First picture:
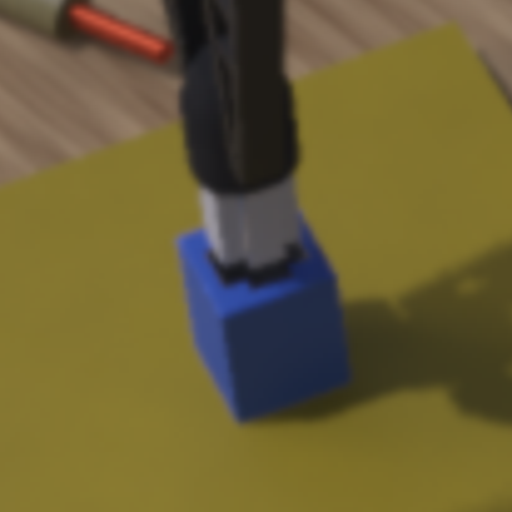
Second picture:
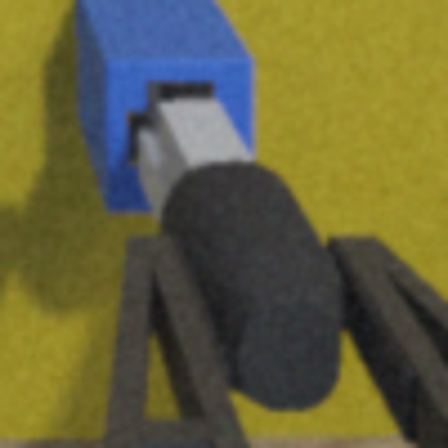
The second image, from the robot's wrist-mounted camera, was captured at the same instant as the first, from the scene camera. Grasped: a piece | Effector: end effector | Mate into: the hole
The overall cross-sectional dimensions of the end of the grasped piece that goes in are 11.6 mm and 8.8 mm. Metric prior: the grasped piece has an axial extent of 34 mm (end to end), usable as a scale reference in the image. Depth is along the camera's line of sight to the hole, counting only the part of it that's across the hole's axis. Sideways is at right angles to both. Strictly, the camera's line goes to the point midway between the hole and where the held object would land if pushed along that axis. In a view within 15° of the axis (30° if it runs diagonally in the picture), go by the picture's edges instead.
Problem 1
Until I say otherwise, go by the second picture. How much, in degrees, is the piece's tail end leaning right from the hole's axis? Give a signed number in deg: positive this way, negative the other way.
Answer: 1

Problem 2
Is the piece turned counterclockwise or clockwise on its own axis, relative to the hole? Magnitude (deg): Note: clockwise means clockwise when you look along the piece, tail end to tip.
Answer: 1° clockwise

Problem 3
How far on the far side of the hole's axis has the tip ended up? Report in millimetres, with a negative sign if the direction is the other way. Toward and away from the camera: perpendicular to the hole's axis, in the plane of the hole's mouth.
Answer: 0

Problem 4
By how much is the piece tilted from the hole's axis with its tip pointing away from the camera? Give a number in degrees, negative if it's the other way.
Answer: -2

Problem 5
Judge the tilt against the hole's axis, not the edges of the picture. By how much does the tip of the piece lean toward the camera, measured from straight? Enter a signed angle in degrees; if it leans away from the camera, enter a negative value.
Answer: 2°

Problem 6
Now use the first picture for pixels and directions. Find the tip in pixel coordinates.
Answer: (254, 238)

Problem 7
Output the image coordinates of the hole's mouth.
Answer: (256, 254)

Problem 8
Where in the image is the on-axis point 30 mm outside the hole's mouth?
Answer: (234, 105)

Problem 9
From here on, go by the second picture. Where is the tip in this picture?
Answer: (187, 152)

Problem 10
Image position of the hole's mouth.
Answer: (180, 136)

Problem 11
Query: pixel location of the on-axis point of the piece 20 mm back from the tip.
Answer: (242, 261)

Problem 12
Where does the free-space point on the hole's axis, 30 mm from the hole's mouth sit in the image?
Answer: (253, 297)

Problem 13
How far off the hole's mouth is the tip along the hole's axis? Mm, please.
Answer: 3 mm

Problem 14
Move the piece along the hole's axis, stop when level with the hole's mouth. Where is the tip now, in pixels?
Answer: (180, 137)

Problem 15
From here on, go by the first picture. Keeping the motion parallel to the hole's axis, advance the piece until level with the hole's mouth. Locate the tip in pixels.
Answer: (256, 254)

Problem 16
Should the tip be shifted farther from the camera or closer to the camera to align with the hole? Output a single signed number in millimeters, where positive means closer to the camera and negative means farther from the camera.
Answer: 0
